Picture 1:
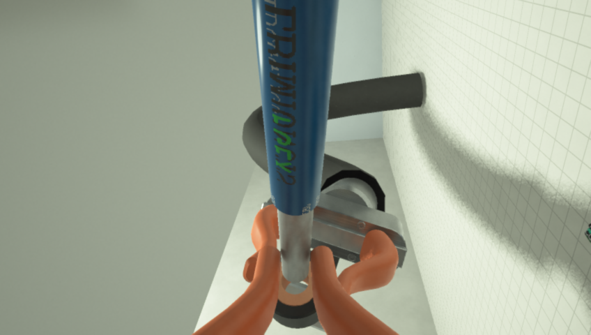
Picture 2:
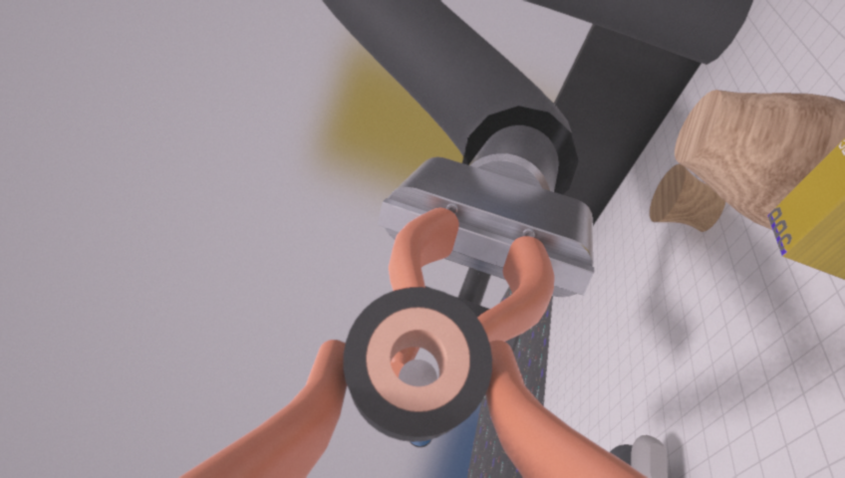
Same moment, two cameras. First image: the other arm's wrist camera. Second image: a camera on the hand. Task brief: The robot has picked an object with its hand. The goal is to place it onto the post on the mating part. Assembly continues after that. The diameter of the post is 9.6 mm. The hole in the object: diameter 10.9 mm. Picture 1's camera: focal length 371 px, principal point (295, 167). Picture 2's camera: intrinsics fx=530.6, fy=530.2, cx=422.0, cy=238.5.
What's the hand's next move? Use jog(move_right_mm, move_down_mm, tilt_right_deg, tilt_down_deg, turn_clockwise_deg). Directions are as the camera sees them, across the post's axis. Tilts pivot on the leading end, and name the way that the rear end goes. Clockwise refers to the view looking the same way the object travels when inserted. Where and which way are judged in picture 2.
jog(0.7, -1.4, -4, -1, 0)

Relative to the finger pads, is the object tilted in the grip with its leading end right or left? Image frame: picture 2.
Left
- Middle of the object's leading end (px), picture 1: (295, 280)
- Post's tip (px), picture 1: (295, 269)
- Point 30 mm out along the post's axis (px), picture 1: (295, 296)
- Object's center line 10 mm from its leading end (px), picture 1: (296, 288)
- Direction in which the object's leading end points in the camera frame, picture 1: [-0.08, -0.60, -0.80]
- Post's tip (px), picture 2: (417, 379)
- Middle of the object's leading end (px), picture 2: (413, 371)
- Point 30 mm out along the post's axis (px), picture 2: (416, 349)
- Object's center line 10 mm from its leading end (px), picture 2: (416, 362)
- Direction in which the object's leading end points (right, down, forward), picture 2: [-0.07, 0.41, 0.91]
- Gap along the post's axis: 15.4 mm
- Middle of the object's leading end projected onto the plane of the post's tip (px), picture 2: (414, 384)
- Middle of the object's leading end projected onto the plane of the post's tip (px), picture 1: (295, 265)

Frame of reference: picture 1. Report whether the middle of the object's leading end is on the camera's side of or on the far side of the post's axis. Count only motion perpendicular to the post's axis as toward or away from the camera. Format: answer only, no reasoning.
Far side

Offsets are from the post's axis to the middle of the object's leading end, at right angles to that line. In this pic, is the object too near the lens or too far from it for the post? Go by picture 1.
Too far
